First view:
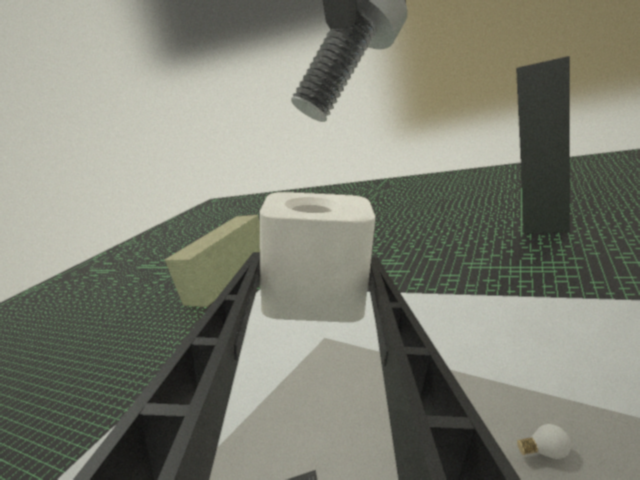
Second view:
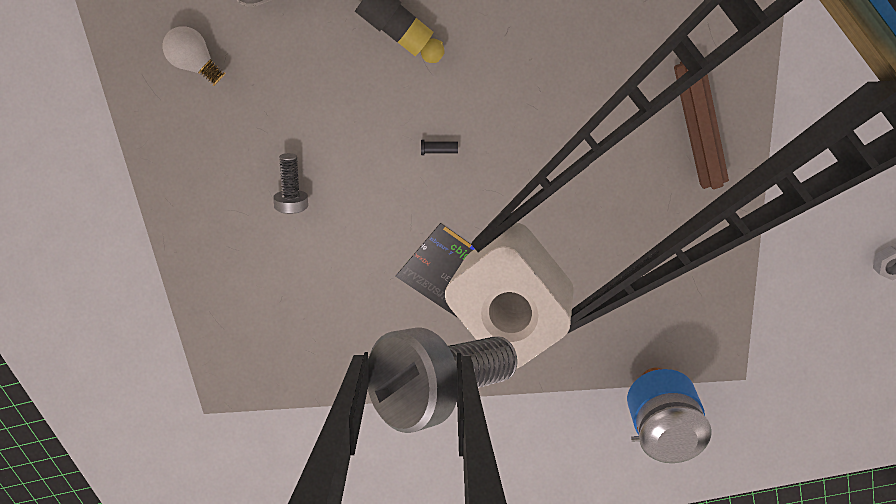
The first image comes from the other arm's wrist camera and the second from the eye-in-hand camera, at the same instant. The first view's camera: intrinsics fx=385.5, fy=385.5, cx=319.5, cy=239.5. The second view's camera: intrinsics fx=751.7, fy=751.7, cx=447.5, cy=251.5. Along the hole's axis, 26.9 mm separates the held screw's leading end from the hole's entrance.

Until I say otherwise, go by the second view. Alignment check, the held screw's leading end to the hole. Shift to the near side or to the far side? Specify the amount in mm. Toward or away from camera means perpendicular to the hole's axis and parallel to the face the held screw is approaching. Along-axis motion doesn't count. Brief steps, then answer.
The second view: tip at (500, 358), hole at (509, 314)
The first view: tip at (308, 111), hole at (312, 204)
Let g be the gap along the axis, d the offset away from the second view's camera, and s the offset to the right in the second view
s ≈ 1.3 mm
In the second view it looks 11.3 mm out along the axis: 0.35 g + 0.94 d - 0.01 s = 11.3
In the first view it looks 26.1 mm out along the axis: 0.96 g + 0.24 d - 0.16 s = 26.1
Solving: g = 26.9 mm, d = 2.0 mm
So: Near side, 2.0 mm

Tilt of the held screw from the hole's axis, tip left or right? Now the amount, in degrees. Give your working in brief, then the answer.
Tip at (500, 358)
30 mm back along its center line: (418, 377)
If it were straight, that would be at (483, 410)
The difference has a component of 73.4 px left
At about 4.45 px/mm, that's 73.4 / 4.45 = 16.5 mm
Its back end leans asin(16.5 / 30) = 33° that way, so its tip points right
So: Right, 33°

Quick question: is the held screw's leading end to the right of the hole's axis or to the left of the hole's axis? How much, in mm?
Right, 1.3 mm
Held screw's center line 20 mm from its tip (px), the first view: (343, 48)
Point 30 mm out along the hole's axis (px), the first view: (316, 99)
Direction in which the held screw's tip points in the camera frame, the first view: [-0.49, 0.87, 0.02]
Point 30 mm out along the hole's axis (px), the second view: (496, 353)
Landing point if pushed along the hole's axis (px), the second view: (511, 322)
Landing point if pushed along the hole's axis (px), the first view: (304, 203)

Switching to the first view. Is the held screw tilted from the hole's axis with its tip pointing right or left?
Left

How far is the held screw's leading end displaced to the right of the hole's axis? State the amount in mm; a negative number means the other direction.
-2.2

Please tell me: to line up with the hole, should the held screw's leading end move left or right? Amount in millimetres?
Right, 2.2 mm
